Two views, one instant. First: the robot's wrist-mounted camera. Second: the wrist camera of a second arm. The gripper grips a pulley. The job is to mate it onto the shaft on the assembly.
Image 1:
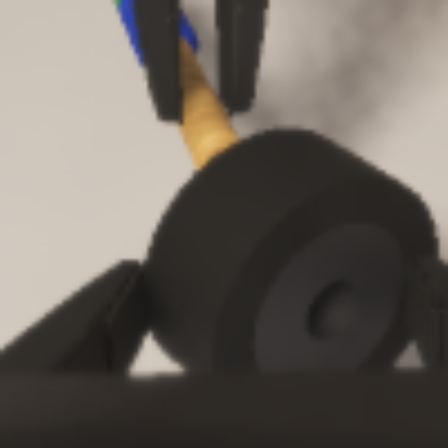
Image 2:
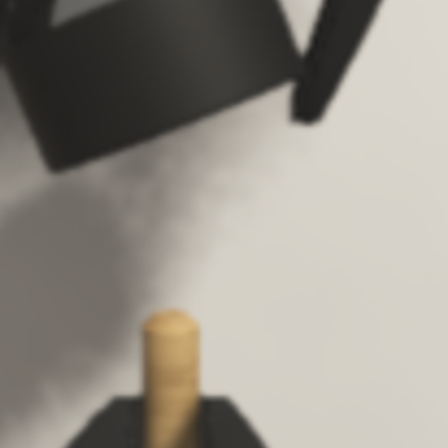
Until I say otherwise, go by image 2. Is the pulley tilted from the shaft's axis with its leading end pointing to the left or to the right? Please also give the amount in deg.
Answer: 22° right
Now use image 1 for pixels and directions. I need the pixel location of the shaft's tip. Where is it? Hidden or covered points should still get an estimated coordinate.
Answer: (221, 160)
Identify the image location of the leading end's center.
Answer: (254, 251)
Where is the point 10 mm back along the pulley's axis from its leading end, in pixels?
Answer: (292, 280)
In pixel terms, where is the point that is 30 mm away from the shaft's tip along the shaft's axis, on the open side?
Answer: (262, 247)
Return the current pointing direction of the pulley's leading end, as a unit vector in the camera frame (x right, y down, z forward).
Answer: [-0.61, -0.45, 0.65]
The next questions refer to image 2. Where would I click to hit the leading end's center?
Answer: (178, 123)
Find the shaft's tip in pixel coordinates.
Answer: (170, 313)
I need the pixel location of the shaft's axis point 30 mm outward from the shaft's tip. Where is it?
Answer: (170, 120)
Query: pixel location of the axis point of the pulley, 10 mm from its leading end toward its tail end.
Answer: (154, 62)
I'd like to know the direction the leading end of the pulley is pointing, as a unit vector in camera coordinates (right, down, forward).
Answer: [0.37, 0.89, 0.28]
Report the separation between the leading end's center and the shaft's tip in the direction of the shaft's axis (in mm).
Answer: 29.5
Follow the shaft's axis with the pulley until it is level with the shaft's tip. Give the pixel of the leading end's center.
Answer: (178, 312)
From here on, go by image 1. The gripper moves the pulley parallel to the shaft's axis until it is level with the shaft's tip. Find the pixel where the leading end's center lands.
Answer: (214, 165)
